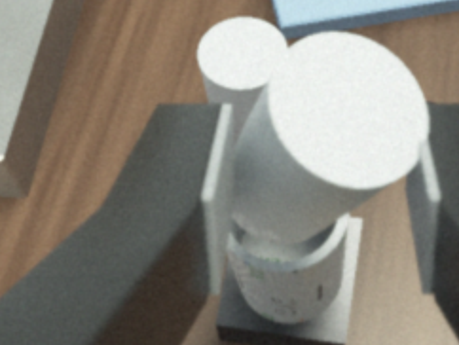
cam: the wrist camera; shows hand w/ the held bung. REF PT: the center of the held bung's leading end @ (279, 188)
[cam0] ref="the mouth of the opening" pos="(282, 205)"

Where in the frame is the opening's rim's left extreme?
(224, 213)
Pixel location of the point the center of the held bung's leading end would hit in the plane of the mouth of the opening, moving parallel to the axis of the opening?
(284, 225)
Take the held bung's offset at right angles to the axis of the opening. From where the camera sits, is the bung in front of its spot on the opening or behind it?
in front
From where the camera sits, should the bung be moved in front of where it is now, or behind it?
behind
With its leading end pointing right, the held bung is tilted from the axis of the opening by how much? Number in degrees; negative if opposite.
-20
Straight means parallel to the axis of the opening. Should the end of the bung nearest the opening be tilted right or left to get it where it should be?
right
